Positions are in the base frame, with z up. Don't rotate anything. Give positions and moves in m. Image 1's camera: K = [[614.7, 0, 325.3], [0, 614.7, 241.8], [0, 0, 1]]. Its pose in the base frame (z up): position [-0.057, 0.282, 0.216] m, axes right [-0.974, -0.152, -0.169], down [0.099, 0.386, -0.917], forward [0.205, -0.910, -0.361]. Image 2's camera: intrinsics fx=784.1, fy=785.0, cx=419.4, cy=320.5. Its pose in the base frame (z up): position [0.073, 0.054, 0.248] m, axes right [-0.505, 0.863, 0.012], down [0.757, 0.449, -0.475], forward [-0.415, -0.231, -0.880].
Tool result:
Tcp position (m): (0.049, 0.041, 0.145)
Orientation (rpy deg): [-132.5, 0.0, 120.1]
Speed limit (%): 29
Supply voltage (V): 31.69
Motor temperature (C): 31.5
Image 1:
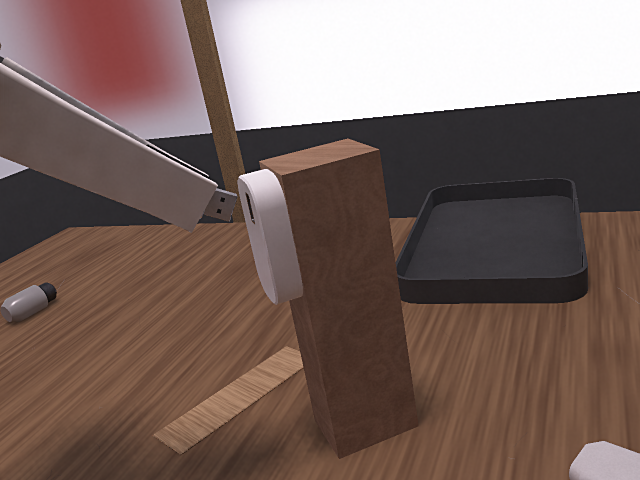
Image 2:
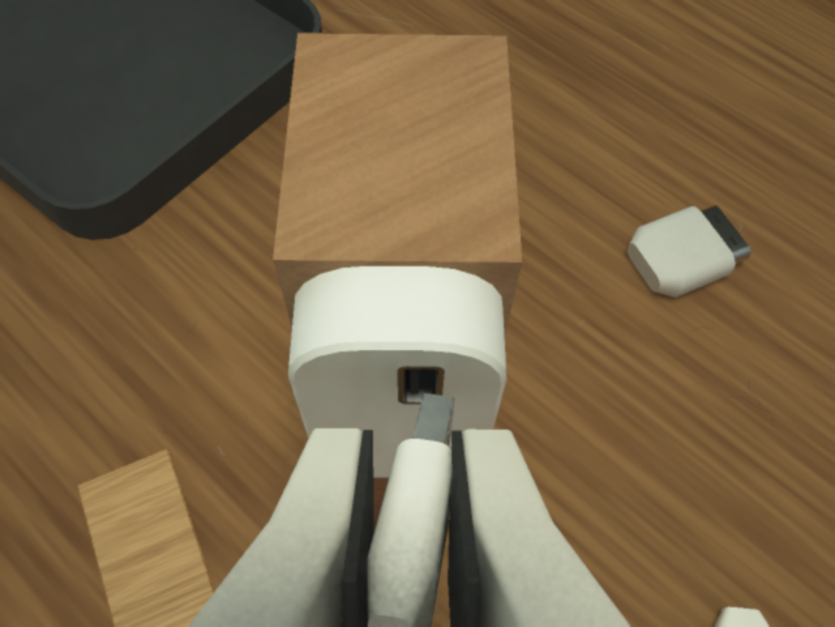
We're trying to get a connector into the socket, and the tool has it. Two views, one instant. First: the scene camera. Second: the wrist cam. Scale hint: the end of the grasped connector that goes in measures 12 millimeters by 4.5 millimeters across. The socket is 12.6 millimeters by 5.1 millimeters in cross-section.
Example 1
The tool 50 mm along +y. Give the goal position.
(0.049, 0.091, 0.145)

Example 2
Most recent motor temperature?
31.5 C
